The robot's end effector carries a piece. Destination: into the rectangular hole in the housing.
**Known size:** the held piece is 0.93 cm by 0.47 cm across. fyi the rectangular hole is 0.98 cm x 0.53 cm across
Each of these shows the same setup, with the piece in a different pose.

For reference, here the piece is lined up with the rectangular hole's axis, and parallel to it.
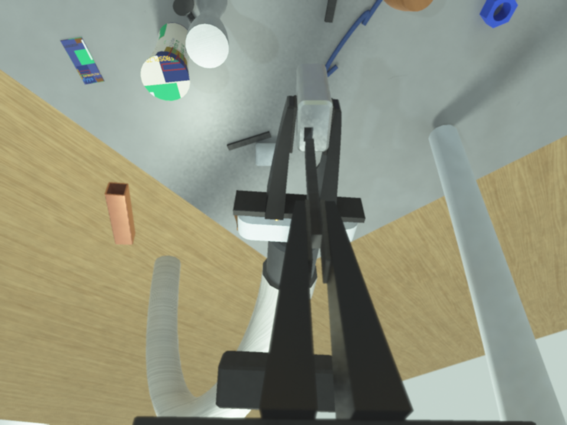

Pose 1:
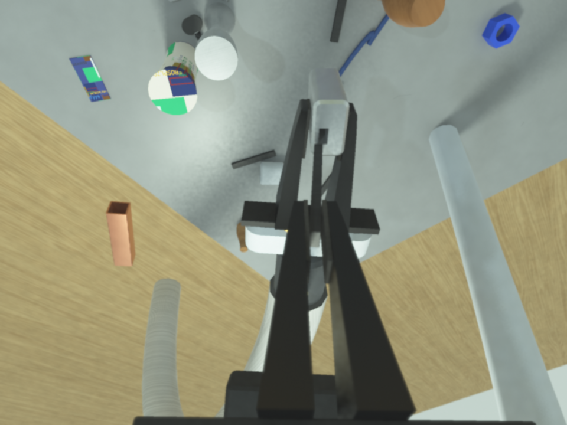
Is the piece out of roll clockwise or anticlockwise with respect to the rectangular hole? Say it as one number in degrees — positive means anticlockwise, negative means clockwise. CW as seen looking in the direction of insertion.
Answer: 0.0
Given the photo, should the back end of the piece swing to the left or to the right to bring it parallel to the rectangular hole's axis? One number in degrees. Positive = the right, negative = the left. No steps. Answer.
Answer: +4.9
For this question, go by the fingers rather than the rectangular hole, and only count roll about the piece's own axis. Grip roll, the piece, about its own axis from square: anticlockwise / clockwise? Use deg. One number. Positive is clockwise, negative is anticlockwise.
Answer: 0.0

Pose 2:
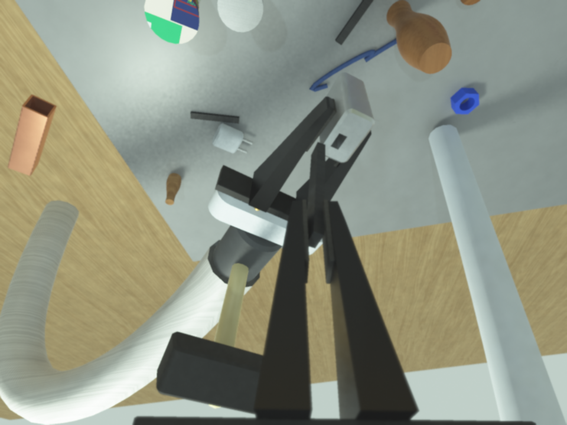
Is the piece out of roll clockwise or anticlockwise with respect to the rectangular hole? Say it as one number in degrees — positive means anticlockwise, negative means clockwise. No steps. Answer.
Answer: +5.8
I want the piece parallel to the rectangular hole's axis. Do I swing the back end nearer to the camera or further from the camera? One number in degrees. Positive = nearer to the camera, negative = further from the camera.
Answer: -2.1
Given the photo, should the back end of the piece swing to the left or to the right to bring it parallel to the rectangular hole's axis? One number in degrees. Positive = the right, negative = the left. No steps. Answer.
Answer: +2.5
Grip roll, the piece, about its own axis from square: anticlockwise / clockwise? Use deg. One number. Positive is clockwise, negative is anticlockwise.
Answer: +19.8

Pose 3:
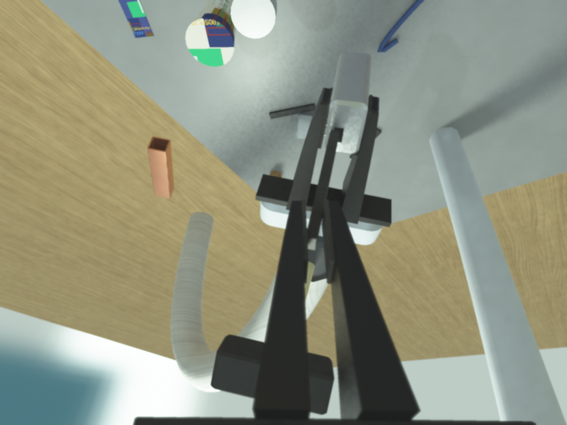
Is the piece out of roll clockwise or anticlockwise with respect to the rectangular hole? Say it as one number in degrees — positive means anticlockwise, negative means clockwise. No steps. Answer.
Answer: +0.7
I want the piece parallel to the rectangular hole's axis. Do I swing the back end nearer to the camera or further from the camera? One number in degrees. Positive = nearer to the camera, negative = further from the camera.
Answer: +0.8
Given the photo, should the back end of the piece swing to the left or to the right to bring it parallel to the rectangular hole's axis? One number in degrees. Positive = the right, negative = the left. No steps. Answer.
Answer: +2.1
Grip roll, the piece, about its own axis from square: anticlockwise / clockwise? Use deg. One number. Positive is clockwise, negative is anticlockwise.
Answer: -0.8

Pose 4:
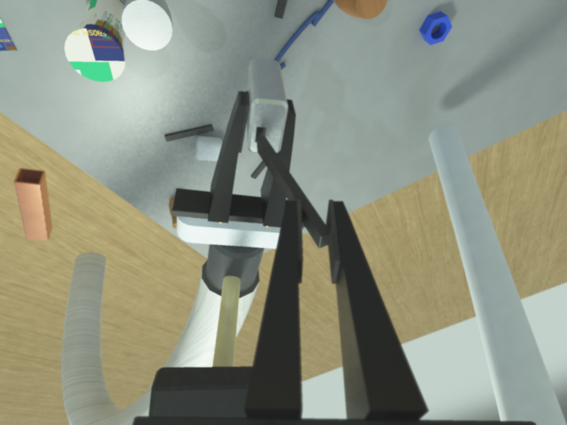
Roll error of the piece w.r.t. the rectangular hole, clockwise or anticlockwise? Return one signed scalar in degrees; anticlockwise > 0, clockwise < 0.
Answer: +9.1
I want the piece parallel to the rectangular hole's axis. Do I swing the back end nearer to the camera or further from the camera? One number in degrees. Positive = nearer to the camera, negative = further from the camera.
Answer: +4.6
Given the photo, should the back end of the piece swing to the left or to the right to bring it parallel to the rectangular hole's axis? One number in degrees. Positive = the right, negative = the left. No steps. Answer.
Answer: -20.3
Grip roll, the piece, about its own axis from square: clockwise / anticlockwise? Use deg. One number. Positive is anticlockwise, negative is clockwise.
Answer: -1.4
